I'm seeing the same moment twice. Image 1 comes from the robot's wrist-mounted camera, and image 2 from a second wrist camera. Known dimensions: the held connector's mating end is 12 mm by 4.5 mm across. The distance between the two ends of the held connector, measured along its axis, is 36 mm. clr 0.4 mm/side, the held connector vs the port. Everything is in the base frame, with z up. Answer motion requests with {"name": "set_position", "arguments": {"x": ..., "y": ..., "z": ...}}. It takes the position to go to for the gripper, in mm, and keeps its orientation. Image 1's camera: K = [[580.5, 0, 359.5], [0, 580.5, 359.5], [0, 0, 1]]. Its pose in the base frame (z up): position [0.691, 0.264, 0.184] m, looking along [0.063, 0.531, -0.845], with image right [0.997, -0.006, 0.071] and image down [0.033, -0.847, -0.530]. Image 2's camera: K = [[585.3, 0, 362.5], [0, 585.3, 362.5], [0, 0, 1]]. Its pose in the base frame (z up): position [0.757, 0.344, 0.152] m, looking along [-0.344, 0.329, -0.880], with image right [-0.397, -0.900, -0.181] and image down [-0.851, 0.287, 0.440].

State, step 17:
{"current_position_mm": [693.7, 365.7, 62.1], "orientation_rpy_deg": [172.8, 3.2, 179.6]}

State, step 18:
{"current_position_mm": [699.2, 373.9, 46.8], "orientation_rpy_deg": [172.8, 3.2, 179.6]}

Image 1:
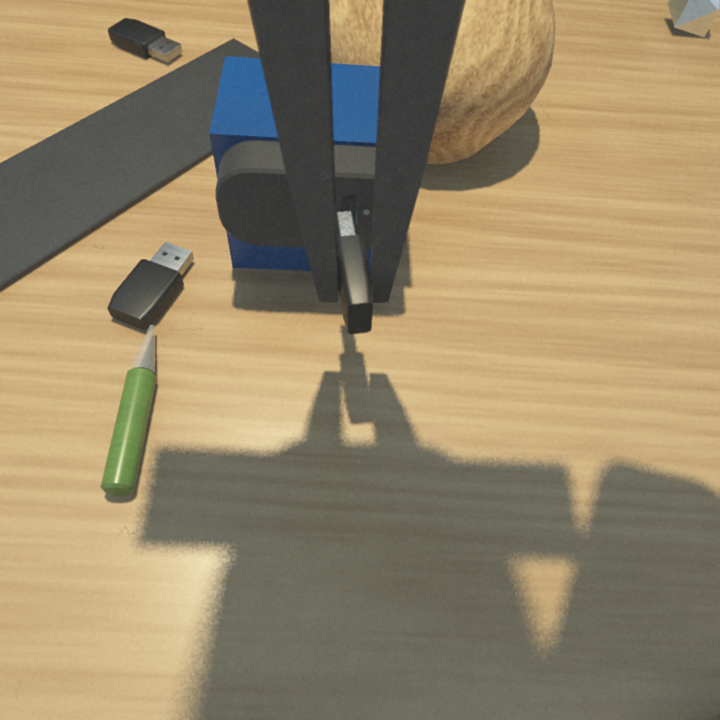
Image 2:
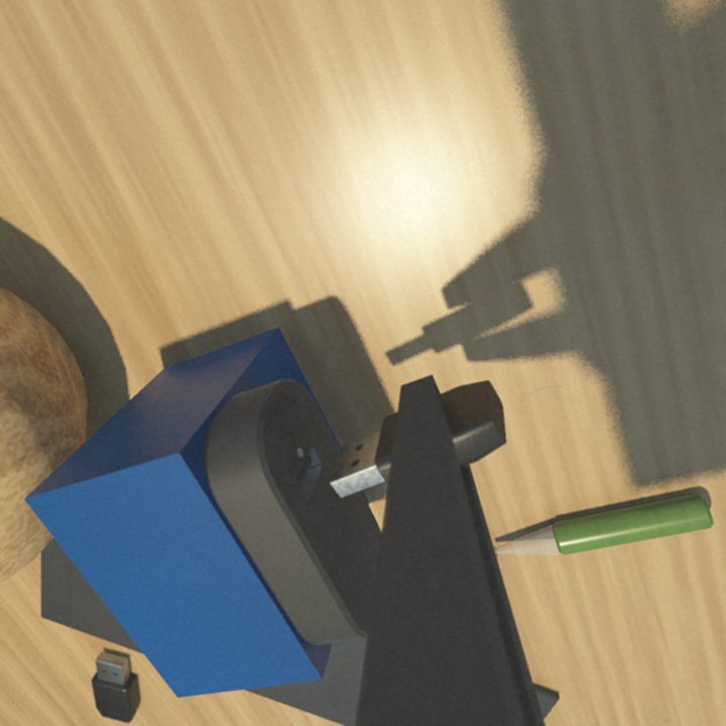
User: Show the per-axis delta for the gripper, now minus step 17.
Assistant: [5.5, 8.2, -15.3]
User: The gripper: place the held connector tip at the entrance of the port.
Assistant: {"name": "set_position", "arguments": {"x": 700.8, "y": 380.5, "z": 46.8}}
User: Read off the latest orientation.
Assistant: [172.8, 3.2, 179.6]
